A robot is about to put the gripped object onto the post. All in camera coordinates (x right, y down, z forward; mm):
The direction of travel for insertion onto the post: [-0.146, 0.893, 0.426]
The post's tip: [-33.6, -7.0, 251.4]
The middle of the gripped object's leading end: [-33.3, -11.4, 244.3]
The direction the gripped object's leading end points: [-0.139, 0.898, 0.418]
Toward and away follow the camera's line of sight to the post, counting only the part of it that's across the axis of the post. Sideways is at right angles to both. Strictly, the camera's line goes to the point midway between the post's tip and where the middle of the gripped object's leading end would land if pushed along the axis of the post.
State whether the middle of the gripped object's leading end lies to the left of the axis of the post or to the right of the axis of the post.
left
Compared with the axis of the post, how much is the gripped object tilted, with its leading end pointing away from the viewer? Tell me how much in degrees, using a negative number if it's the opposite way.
-1
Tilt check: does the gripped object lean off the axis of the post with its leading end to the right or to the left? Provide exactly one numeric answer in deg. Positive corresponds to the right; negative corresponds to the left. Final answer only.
0
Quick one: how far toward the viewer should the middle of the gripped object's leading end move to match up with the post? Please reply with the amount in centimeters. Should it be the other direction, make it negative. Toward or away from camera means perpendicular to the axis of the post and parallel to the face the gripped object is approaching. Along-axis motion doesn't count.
-0.45
